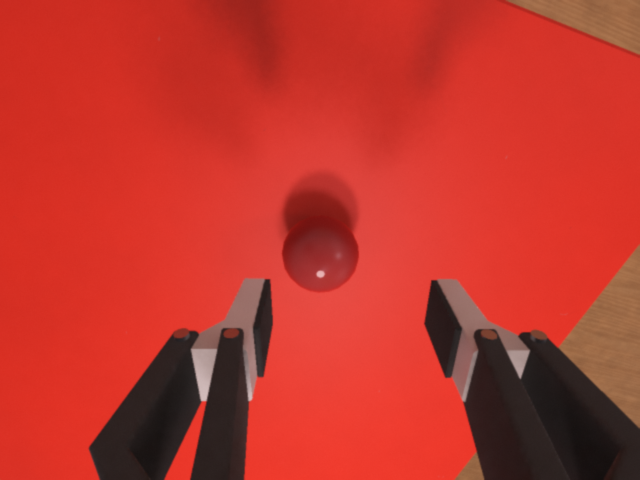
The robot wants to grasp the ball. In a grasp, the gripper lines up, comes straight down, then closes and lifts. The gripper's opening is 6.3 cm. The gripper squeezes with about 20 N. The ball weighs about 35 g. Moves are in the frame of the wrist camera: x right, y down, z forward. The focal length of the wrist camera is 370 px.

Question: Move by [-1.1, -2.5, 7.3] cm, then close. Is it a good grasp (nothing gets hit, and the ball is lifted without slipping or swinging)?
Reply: Yes.

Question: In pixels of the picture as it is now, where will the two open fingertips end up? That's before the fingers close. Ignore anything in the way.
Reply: [268, 239] and [373, 239]

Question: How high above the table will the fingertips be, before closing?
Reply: 2.9 cm
